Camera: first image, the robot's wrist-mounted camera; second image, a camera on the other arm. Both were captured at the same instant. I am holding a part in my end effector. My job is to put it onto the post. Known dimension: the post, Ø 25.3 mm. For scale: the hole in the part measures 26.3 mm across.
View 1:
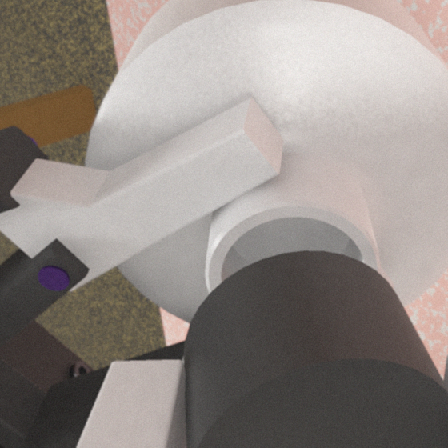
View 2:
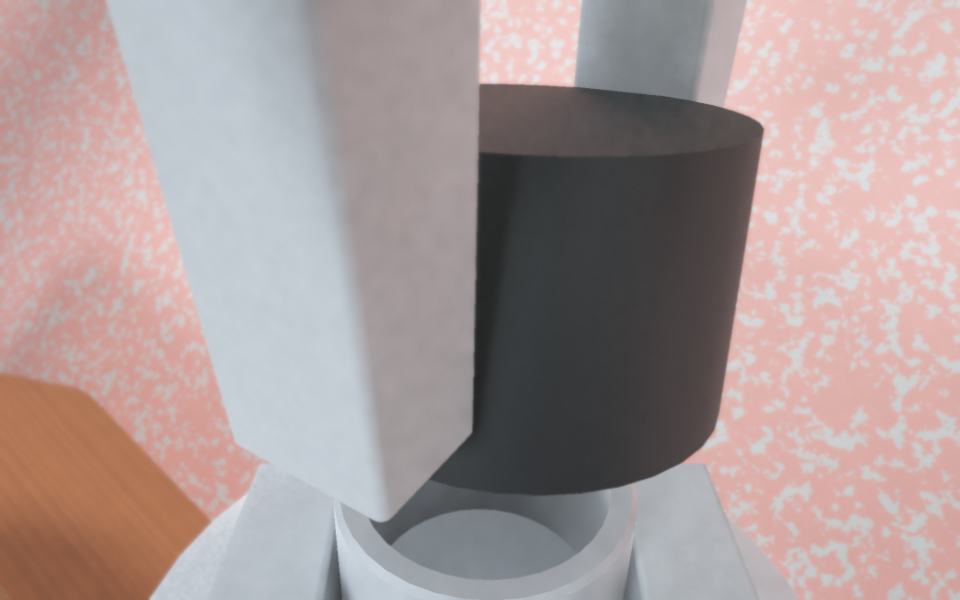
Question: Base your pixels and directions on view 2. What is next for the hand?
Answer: Swing the part's rear end 9° towards the camera, pivoting on its leading end. Move the part 2 mm left and 1 mm away from the camera. Then slide it straight on.
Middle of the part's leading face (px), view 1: (297, 345)
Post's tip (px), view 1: (293, 277)
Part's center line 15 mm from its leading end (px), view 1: (321, 431)
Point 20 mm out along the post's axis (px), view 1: (300, 383)
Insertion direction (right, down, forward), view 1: [-0.07, -0.53, 0.84]
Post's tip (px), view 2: (486, 479)
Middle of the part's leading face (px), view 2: (518, 382)
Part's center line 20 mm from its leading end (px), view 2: (532, 113)
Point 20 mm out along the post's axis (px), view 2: (494, 270)
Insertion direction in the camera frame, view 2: [-0.03, 0.86, 0.51]
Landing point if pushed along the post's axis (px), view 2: (511, 491)
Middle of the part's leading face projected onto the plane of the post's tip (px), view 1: (294, 290)
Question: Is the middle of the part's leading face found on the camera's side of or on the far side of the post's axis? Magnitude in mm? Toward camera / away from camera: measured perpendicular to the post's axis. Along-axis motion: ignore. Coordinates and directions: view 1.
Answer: Far side, 2 mm
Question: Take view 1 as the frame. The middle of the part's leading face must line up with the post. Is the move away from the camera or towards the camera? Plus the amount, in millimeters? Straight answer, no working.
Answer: Towards, 2 mm
